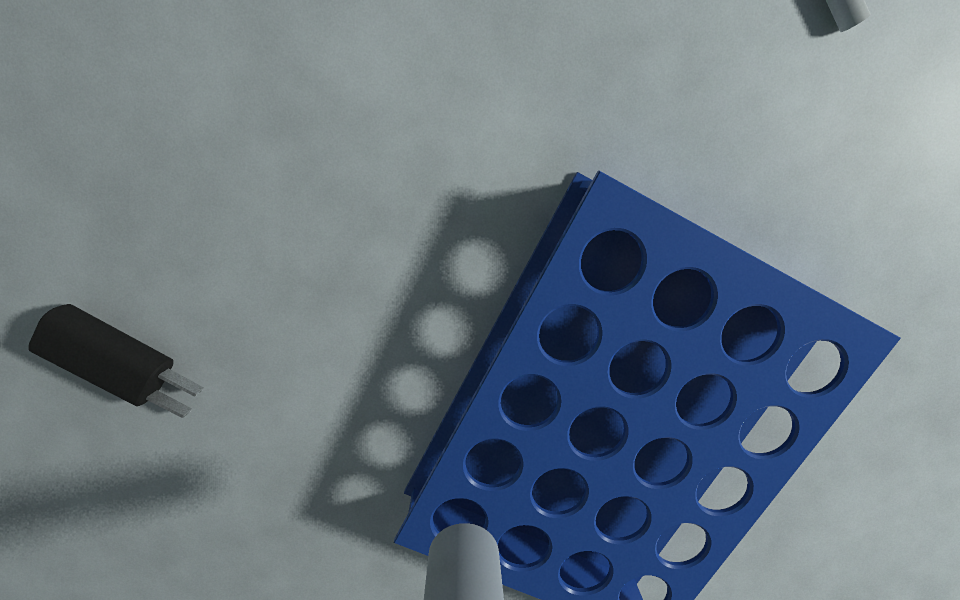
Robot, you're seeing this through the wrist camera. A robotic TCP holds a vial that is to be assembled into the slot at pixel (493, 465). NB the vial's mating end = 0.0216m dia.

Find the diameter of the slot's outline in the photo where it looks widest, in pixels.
56 px

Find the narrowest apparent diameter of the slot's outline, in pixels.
48 px

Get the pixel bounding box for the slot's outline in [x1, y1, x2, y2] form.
[465, 440, 520, 488]

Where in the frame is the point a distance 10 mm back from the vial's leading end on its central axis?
(463, 577)

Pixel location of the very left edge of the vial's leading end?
(432, 554)

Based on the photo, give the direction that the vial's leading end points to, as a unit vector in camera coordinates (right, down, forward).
[-0.03, -0.16, 0.99]

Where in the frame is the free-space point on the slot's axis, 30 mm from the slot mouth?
(497, 519)

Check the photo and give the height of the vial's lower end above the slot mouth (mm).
44.9 mm

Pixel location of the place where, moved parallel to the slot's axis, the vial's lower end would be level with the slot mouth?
(465, 462)

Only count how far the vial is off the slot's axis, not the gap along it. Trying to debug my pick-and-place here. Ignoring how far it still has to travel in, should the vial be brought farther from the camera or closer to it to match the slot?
Farther

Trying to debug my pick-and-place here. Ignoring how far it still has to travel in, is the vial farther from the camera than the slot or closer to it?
Closer

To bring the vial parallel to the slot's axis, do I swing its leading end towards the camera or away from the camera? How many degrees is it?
Towards, 5.8 deg

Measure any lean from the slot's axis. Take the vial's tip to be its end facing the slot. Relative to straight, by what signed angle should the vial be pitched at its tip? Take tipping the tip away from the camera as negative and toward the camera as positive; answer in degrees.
+5.8°

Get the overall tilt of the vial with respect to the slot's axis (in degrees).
5.9 deg
